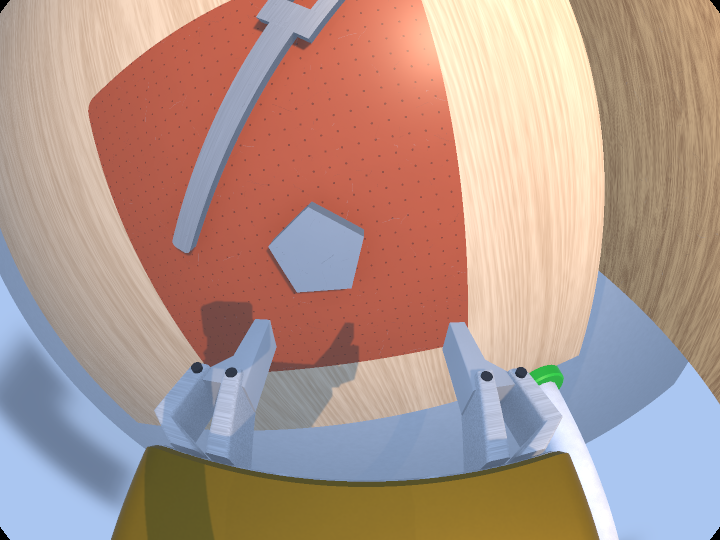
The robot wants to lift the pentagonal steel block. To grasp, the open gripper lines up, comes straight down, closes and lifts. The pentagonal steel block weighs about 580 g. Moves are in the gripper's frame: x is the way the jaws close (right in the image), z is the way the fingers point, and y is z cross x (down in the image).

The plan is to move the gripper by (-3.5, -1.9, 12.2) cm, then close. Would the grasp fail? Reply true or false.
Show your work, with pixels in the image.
Open fingertips: (271, 213) and (367, 213)
Their height above the table: 1.1 cm
Way in: clear.
The fingers overlap it by 0.6 cm from their tips.
They meet a corner or a slope.
That's too steep for friction to hold.
Answer: true

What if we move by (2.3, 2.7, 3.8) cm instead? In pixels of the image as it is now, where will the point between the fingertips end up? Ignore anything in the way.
(397, 327)
